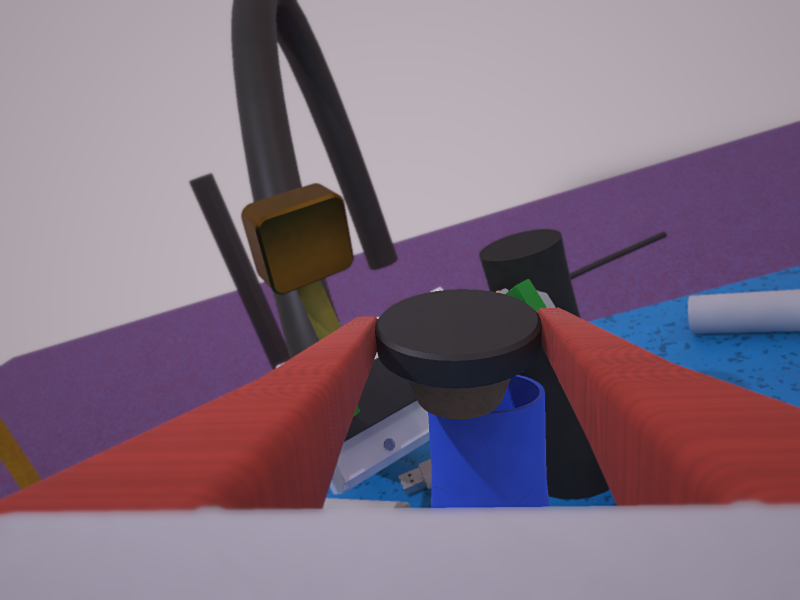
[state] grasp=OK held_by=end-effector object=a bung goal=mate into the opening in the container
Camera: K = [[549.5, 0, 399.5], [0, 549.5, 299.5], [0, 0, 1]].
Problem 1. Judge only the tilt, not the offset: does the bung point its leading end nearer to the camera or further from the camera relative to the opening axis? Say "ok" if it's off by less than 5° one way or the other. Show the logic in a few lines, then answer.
If it were straight, the bung would be seen about 69° from end-on
It's seen about 58° from end-on
Its tail end leans 69 - 58 = 11° nearer to the camera, so its leading end points further from the camera
Answer: further
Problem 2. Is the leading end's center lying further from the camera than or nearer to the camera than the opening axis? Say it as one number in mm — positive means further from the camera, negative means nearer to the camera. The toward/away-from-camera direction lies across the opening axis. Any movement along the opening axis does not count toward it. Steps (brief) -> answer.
Leading end at (459, 394), opening at (484, 390)
Gap along the axis ≈ 3.5 mm
Pushed straight in, it lands at (460, 406)
Its miss has a component of 15.3 px nearer to the camera
Scale that way ≈ 1.29 px/mm
Offset = 15.3 / 1.29 = 11.9 mm
Answer: -11.9
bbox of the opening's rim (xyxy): [431, 373, 539, 411]
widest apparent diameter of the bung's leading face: 86 px
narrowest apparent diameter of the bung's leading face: 46 px
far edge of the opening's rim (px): (483, 373)
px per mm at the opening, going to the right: 3.4
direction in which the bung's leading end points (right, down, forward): [0.07, 0.92, 0.37]
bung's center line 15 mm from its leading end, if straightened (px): (457, 341)
